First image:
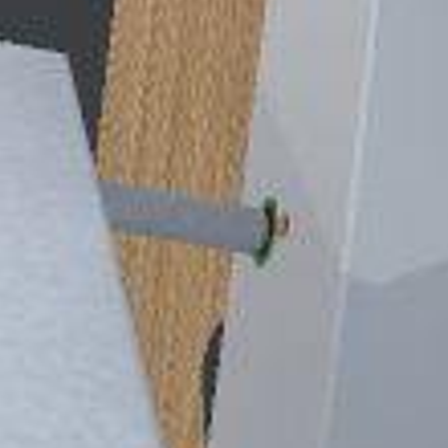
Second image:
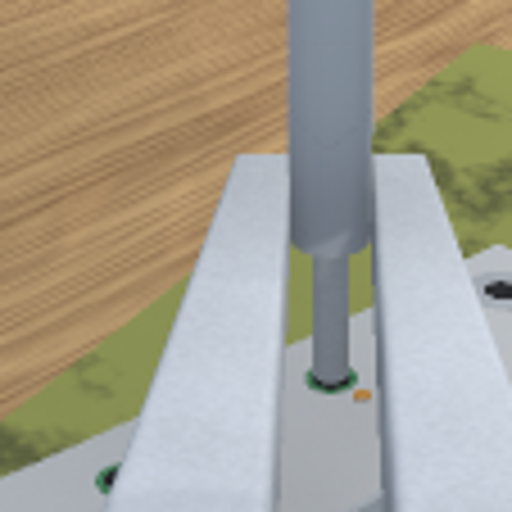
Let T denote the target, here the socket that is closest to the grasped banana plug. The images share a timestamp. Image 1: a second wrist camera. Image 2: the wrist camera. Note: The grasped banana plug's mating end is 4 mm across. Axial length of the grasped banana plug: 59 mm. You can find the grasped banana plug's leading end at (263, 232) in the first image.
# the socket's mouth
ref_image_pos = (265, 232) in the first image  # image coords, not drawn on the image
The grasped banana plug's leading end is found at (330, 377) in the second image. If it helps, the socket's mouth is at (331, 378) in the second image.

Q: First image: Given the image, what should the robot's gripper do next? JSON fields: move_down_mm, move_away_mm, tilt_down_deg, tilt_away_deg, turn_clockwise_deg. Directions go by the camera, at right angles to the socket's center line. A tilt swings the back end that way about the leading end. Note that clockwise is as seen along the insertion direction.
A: {"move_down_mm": 0.0, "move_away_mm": -0.1, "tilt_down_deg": 0, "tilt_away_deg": 0, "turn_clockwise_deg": 0}
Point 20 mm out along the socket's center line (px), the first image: (30, 191)
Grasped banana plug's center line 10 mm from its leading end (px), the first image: (147, 212)
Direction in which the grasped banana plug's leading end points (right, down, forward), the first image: [0.96, 0.17, 0.21]
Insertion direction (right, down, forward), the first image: [0.96, 0.17, 0.21]
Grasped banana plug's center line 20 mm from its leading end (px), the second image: (330, 220)
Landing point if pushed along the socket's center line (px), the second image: (330, 378)
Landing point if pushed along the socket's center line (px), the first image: (264, 232)
